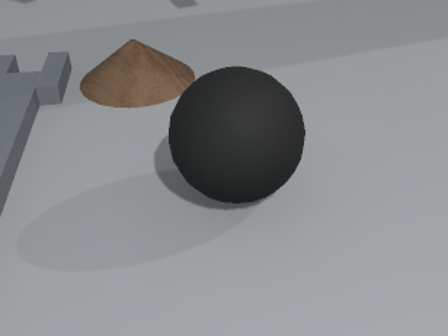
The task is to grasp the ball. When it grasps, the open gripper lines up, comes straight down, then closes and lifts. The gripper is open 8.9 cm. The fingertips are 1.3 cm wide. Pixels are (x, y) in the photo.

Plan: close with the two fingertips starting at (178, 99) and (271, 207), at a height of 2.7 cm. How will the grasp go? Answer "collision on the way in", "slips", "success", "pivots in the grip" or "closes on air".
success
